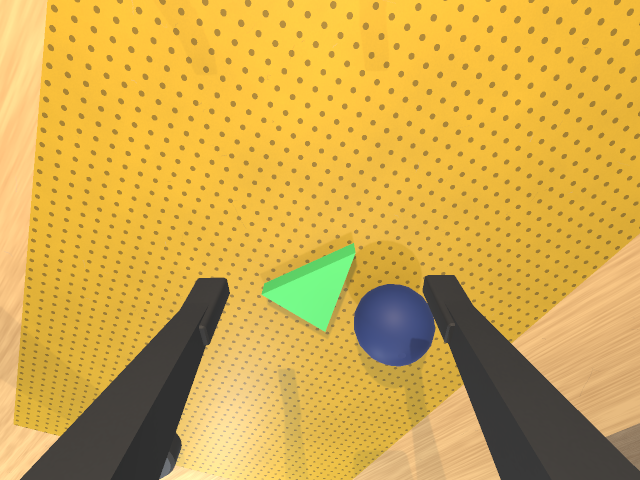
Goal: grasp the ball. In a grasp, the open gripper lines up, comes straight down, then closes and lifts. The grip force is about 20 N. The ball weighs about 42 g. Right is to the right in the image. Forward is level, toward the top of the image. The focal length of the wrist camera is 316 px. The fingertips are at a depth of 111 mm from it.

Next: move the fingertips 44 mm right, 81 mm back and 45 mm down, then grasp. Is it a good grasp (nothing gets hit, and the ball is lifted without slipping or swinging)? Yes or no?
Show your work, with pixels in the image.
Open fingertips: (340, 347) and (454, 346)
Their height above the table: 45 mm
Way in: clear.
The fingers overlap it by 7 mm from their tips.
They meet a corner or a slope.
That's too steep for friction to hold.
Answer: No
